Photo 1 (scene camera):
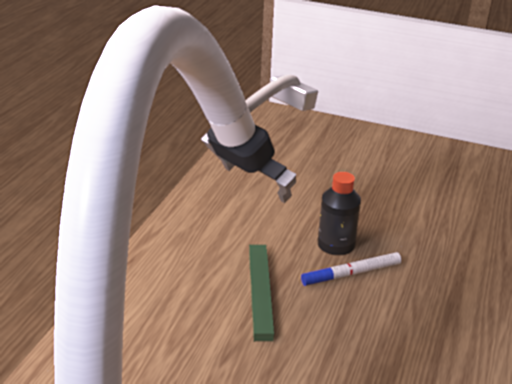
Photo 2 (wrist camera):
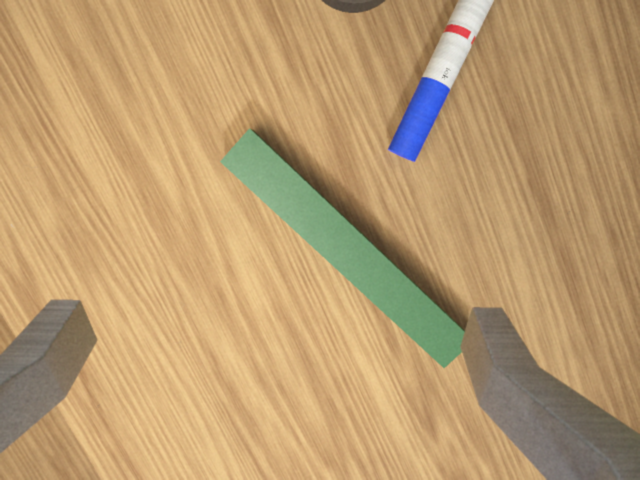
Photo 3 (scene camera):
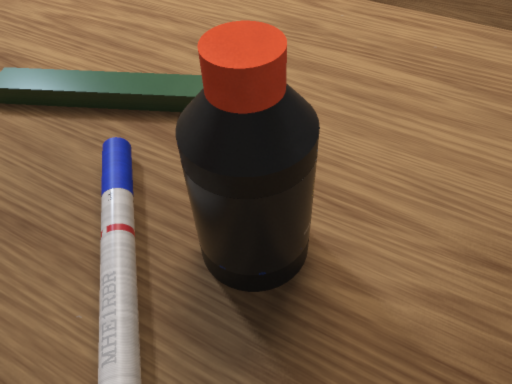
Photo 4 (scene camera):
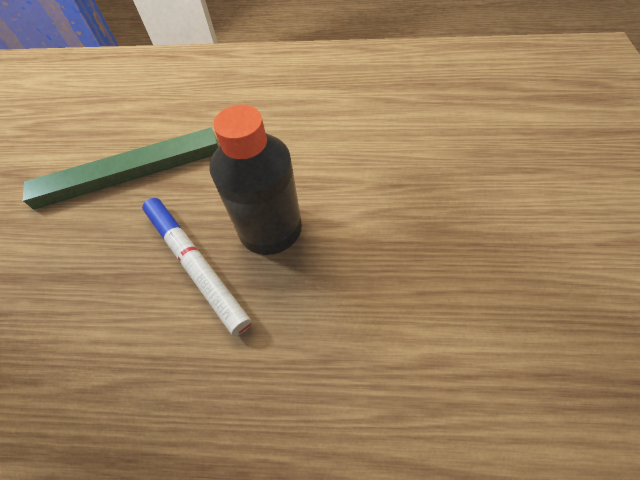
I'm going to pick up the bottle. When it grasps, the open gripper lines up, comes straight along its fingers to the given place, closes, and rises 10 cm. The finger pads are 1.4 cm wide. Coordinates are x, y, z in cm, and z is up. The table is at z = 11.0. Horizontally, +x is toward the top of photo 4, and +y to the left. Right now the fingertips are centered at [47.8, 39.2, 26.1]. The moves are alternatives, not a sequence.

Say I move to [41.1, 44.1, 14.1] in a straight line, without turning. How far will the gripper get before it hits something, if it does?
All the way

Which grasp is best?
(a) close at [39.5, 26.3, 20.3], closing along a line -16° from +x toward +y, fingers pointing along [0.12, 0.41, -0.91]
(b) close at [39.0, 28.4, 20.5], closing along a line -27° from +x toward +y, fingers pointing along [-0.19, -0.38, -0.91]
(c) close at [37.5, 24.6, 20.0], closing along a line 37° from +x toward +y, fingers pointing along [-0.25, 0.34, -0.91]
(b)

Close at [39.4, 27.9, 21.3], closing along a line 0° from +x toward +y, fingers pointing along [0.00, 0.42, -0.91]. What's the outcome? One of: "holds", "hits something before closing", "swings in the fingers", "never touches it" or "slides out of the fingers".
holds

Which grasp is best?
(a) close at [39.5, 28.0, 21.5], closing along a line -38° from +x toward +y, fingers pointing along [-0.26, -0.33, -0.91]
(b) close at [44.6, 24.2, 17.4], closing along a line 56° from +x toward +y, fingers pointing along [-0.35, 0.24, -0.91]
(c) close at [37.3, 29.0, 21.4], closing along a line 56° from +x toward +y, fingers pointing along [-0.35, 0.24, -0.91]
(a)

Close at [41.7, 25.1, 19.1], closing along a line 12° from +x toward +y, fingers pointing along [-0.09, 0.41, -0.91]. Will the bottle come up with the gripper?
No

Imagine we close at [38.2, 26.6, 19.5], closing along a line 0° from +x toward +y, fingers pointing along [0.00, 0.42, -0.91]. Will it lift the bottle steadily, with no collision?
No.

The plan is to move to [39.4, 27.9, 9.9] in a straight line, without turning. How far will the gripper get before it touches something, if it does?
About 18.0 cm

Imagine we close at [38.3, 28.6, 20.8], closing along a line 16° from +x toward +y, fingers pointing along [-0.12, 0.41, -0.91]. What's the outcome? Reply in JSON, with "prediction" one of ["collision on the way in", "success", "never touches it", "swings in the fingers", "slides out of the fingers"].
{"prediction": "success"}

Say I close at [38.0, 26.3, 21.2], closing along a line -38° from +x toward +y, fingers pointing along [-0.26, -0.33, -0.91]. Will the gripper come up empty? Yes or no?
Yes

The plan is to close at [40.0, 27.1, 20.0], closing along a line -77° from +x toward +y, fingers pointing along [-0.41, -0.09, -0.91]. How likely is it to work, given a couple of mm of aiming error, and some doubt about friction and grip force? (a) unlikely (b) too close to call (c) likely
c
